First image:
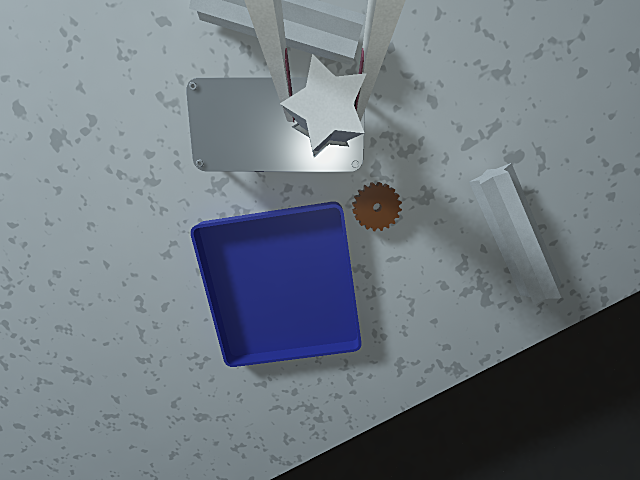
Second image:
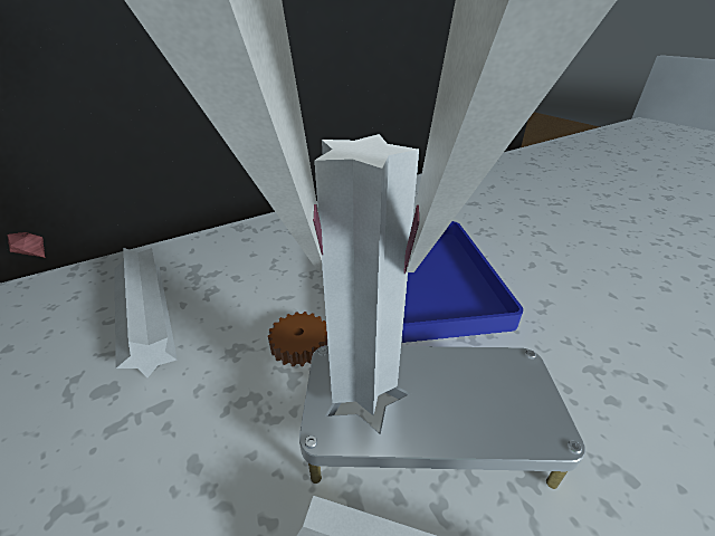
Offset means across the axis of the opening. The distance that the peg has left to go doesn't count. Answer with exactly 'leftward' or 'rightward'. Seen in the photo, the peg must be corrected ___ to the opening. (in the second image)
rightward
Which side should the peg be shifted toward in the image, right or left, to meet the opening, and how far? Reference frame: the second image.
Right, 1.2 mm
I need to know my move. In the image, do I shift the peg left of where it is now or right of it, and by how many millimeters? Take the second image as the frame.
Right of it, 1.2 mm
